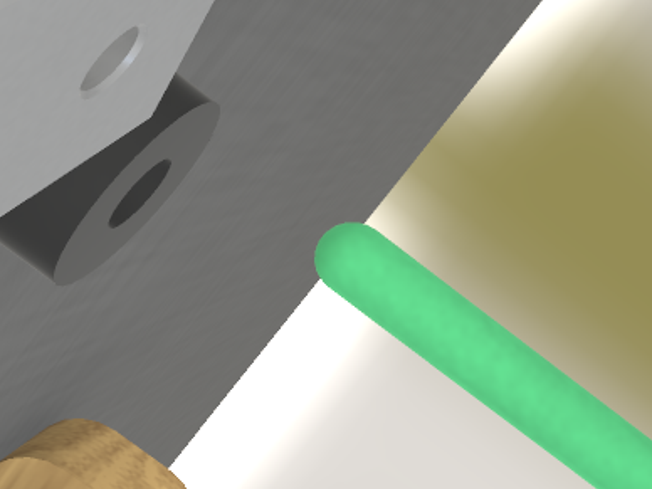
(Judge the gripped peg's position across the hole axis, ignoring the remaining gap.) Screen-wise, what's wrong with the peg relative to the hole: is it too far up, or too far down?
It's too far down on the screen.
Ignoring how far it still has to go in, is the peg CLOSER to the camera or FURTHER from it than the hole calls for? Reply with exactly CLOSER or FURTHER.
CLOSER
